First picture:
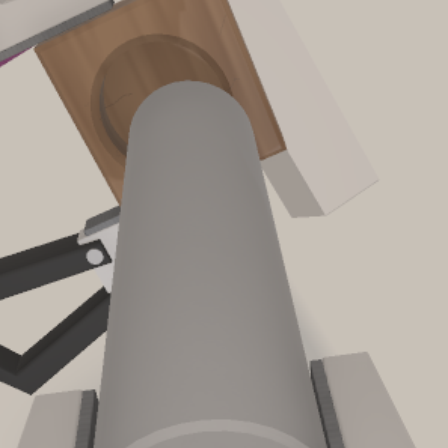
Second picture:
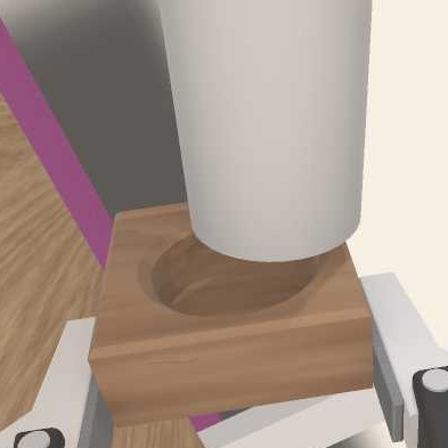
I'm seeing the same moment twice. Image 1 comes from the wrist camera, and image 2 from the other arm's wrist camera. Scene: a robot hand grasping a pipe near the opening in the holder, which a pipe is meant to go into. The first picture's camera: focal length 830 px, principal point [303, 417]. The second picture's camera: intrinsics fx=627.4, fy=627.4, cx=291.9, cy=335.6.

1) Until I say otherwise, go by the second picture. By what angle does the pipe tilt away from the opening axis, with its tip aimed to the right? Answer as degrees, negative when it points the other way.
-4.2
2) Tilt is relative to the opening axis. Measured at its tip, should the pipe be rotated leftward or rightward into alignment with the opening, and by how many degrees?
Rightward, 4.2°
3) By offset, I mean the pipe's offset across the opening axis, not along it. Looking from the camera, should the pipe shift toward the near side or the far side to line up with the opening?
Near side
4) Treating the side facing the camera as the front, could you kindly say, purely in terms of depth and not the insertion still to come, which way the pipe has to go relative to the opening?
Toward the front
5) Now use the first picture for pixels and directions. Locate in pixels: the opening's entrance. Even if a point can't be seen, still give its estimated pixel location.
[163, 111]
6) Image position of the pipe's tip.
[192, 145]
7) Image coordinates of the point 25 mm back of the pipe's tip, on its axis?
[194, 183]
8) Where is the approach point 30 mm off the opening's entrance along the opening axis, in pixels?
[159, 144]
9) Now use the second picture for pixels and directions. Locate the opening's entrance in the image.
[232, 256]
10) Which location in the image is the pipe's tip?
[275, 214]
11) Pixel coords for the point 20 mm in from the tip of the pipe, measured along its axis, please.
[271, 107]
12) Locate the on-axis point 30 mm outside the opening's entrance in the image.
[202, 95]
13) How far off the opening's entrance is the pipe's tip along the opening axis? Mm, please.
5.4 mm
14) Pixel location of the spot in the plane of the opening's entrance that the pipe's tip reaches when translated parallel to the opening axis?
[279, 239]
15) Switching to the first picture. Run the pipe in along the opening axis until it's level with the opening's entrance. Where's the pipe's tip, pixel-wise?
[192, 139]
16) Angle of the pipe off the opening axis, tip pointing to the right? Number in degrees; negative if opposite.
-1.1
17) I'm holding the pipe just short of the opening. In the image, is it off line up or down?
down
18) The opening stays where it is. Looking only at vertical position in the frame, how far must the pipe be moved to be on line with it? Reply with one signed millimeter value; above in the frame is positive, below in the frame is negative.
+7.2 mm
